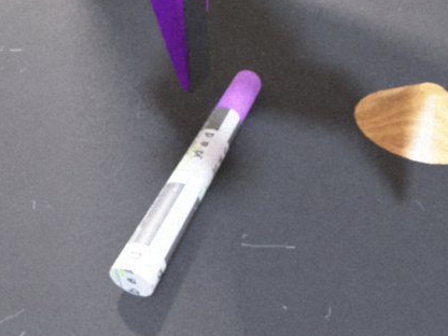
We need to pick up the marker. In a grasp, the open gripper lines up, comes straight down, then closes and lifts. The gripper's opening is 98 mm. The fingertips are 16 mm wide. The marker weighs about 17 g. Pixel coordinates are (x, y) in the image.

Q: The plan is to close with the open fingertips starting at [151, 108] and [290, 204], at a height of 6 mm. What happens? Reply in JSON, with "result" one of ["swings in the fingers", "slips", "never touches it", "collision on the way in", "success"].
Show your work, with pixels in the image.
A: Way in: clear.
The fingers overlap it by 10 mm from their tips.
Width at the pads: 25 mm
Once gripped, the pads press on it head-on.
Weight: about 17 g
Center of mass: [205, 155], 7 mm horizontally from the middle of where it's gripped
The pads can hold that.
Answer: {"result": "success"}
